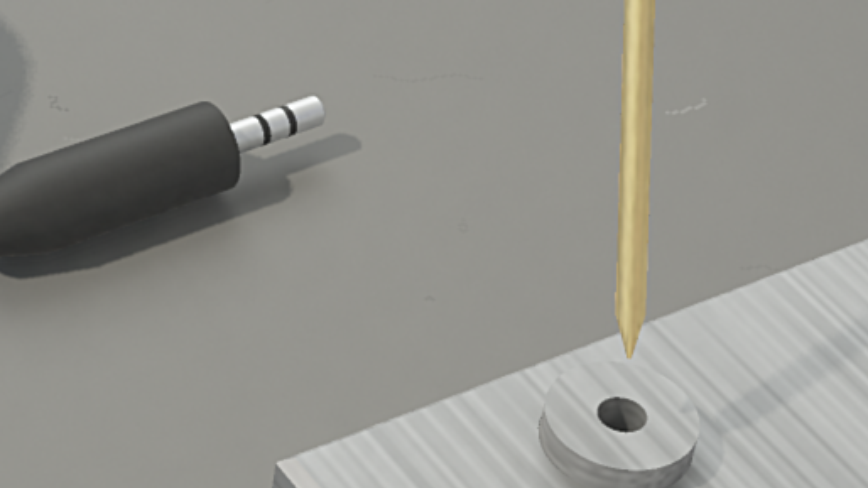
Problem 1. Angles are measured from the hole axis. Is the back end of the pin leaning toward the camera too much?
No
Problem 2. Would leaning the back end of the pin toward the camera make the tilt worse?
No
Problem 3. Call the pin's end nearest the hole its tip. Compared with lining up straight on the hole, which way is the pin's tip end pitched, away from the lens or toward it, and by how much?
Toward the lens, 33°
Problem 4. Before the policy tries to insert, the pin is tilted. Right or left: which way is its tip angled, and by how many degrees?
Right, 12 degrees
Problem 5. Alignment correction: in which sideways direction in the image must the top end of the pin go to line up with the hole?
Right
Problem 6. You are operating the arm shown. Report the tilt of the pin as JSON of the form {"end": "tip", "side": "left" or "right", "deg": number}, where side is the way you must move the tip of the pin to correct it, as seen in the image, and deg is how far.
{"end": "tip", "side": "left", "deg": 12}
